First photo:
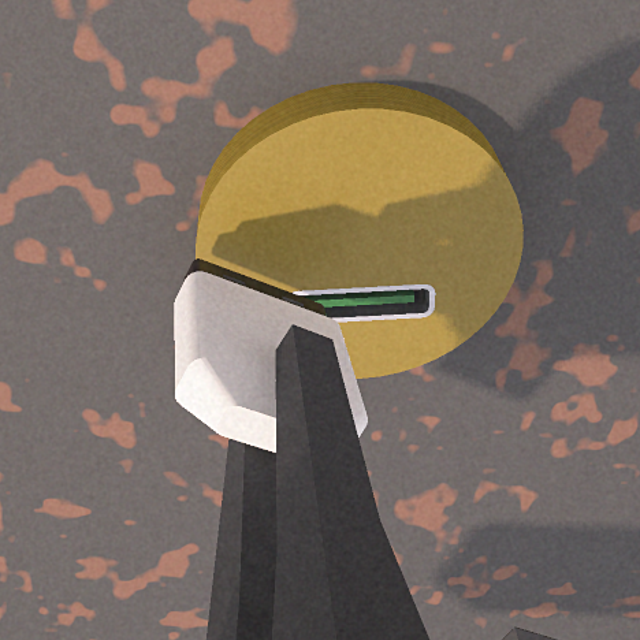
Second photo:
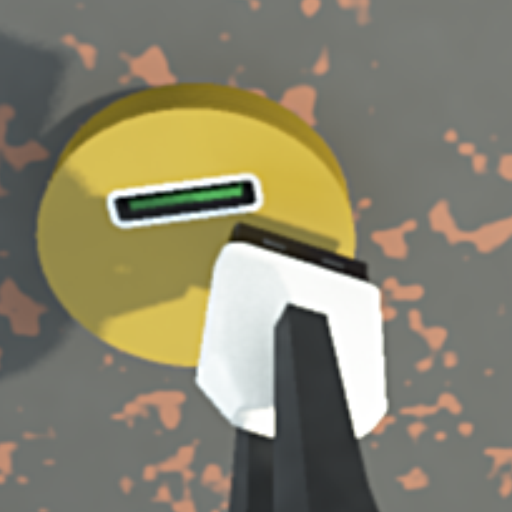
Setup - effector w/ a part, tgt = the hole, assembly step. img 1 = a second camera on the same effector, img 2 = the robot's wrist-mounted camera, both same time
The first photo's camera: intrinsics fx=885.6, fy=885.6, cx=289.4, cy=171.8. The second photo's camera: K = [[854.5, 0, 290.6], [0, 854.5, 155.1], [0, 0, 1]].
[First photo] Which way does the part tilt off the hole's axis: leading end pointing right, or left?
Left

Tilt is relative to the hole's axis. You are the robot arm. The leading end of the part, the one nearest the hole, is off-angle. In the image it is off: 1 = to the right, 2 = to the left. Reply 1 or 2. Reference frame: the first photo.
2

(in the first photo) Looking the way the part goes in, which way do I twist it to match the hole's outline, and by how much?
Counterclockwise, 30°

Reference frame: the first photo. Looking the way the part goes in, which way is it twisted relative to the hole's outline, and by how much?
Clockwise, 30°

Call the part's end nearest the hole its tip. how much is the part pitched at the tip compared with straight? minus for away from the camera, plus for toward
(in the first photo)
-6°

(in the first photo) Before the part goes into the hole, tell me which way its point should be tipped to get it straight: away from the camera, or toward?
Toward

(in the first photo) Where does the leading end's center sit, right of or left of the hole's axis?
Left

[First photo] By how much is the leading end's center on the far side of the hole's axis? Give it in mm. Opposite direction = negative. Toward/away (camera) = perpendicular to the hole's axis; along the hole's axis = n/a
-10.0

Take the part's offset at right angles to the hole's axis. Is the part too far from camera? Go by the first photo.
No

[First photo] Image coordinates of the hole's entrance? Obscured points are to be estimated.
(360, 304)

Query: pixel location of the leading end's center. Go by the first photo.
(255, 293)

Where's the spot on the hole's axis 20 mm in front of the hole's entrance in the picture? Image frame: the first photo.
(373, 380)

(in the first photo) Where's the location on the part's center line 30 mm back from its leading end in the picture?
(273, 404)

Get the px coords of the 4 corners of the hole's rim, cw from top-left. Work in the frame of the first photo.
(291, 295), (429, 288), (428, 312), (292, 320)

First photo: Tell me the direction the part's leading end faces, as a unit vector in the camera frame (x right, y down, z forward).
[-0.12, -0.40, 0.91]

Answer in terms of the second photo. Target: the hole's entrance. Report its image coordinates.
(185, 200)

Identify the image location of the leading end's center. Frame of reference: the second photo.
(298, 252)

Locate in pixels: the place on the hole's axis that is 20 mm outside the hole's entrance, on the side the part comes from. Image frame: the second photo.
(176, 269)

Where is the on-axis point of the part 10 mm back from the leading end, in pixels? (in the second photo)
(296, 292)

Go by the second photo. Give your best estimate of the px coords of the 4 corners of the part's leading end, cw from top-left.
(236, 219), (369, 262), (357, 282), (226, 240)

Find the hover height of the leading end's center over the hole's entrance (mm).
7.0 mm

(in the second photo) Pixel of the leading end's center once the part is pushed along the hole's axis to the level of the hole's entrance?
(297, 229)

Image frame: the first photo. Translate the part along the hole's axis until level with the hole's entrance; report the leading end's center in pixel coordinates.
(255, 269)
